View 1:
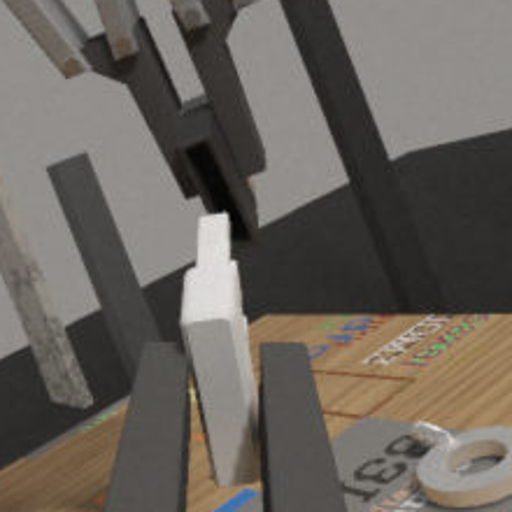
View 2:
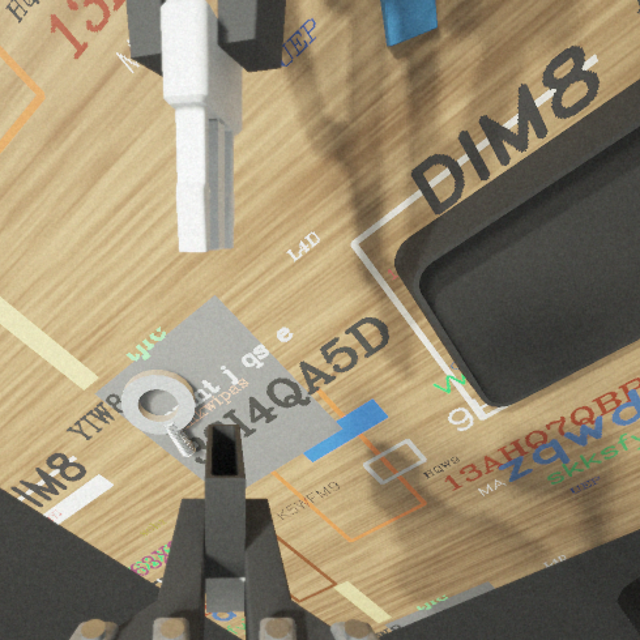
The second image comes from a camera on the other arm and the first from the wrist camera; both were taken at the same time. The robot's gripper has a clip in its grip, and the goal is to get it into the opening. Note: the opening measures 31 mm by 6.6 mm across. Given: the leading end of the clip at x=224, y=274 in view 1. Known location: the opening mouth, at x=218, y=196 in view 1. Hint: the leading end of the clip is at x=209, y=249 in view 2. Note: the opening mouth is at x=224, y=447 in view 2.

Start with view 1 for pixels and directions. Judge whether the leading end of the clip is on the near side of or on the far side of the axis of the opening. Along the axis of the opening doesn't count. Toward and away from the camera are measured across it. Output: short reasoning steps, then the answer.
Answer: View 1: leading end at x=224, y=274, opening at x=218, y=196
View 2: leading end at x=209, y=249, opening at x=224, y=447
Let g be the gap along the axis, d the offset away from view 1's camera, and s the offset to the right in view 1
s ≈ 1.3 mm
In view 1 it looks 15.9 mm out along the axis: 0.41 g + 0.91 d - 0.01 s = 15.9
In view 2 it looks 44.5 mm out along the axis: 0.91 g + 0.39 d + 0.16 s = 44.5
Solving: g = 51.0 mm, d = -5.5 mm
So: near side
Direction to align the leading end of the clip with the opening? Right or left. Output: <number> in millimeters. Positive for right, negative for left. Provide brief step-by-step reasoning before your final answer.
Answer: Leading end at x=224, y=274, opening at x=218, y=196
Gap along the axis ≈ 51.1 mm
Pushed straight in, it lands at x=223, y=176
Its miss has a component of 5.0 px right
Scale that way ≈ 3.82 px/mm
Offset = 5.0 / 3.82 = 1.3 mm
So: -1.3
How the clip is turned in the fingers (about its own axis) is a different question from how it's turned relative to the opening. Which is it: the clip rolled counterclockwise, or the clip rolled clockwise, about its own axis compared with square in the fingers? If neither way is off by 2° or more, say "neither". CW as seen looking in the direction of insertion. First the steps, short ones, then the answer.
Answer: Across its leading end, its midline runs from x=210, y=276 to x=237, y=272
Square in the fingers, that would run from x=210, y=274 to x=238, y=274
So it's rolled about 9° counterclockwise
So: counterclockwise
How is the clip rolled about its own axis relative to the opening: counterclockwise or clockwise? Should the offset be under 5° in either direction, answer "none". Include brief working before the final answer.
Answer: Across its leading end, its midline runs from x=210, y=276 to x=237, y=272
Matched to the opening, that would run from x=211, y=278 to x=236, y=269
So it's rolled about 14° clockwise
So: clockwise
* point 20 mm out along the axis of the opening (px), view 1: x=218, y=230
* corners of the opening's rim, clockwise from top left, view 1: x=183, y=150, x=206, y=140, x=252, y=240, x=230, y=249
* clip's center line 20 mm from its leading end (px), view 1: x=224, y=328
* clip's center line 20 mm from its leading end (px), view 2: x=208, y=153
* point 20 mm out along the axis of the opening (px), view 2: x=224, y=375
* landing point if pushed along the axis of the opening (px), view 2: x=211, y=455
